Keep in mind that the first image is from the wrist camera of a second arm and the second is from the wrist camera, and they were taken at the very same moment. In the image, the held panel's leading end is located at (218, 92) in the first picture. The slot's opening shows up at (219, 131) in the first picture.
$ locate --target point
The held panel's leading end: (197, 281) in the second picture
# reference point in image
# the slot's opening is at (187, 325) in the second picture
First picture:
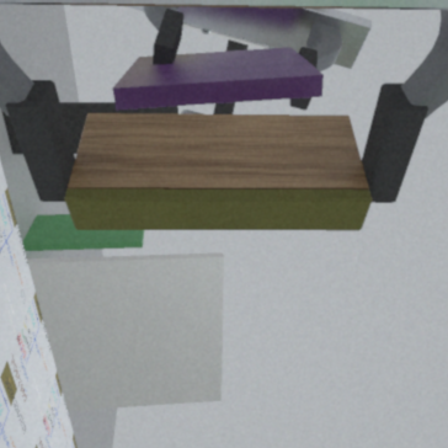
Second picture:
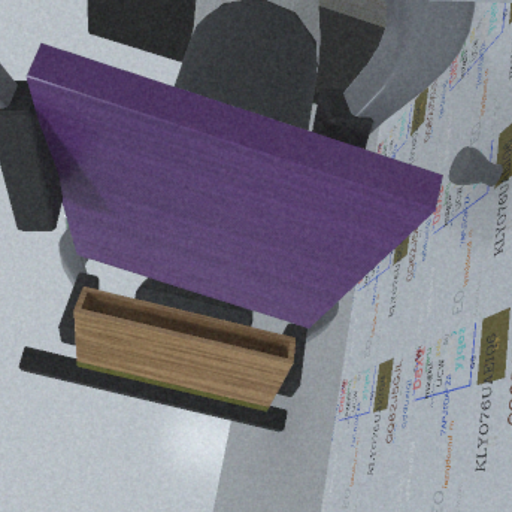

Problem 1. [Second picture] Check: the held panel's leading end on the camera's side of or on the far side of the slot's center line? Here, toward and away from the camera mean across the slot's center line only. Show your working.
Leading end at (197, 281), slot at (187, 325)
Gap along the axis ≈ 26.8 mm
Pushed straight in, it lands at (185, 335)
Its miss has a component of 10.9 px towards the camera
Scale that way ≈ 2.48 px/mm
Offset = 10.9 / 2.48 = 4.4 mm
Answer: camera's side
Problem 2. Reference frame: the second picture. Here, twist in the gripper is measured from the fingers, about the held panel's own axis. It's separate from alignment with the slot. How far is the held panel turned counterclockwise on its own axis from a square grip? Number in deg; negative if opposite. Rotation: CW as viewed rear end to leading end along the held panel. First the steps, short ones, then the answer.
Across its leading end, its midline runs from (81, 244) to (311, 317)
Square in the fingers, that would run from (74, 277) to (314, 285)
So it's rolled about 17° clockwise
Answer: -17
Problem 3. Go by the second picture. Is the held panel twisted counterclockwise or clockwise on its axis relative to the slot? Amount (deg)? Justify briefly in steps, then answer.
Across its leading end, its midline runs from (81, 244) to (311, 317)
Matched to the slot, that would run from (79, 251) to (313, 311)
So it's rolled about 3° clockwise
Answer: clockwise, 3 deg
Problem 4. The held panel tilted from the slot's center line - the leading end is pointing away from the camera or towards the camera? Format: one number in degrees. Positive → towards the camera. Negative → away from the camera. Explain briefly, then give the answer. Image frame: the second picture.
Leading end at (197, 281)
50 mm back along its center line: (221, 192)
If it were straight, that would be at (232, 125)
The difference has a component of 54.3 px towards the camera
At about 3.09 px/mm, that's 54.3 / 3.09 = 17.6 mm
Its rear end leans asin(17.6 / 50) = 21° that way, so its leading end points away from the camera
Answer: -21
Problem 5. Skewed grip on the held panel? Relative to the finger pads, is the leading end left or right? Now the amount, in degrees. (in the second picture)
left, 4 deg
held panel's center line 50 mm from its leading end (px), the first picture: (216, 67)
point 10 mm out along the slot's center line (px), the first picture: (219, 110)
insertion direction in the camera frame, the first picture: [0.02, 0.82, -0.57]
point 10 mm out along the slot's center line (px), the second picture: (191, 306)
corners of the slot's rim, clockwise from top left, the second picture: (87, 291), (289, 341), (287, 358), (80, 308)
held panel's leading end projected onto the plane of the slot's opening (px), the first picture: (218, 144)
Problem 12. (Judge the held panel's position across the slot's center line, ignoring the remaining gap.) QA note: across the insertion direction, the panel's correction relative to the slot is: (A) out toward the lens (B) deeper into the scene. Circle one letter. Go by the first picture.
A
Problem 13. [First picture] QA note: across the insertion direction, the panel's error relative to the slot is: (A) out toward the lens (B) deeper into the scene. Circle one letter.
B
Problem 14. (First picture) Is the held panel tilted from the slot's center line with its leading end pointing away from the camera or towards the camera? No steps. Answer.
towards
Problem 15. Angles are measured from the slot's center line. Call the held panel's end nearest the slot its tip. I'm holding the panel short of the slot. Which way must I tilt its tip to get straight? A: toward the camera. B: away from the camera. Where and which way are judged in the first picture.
B
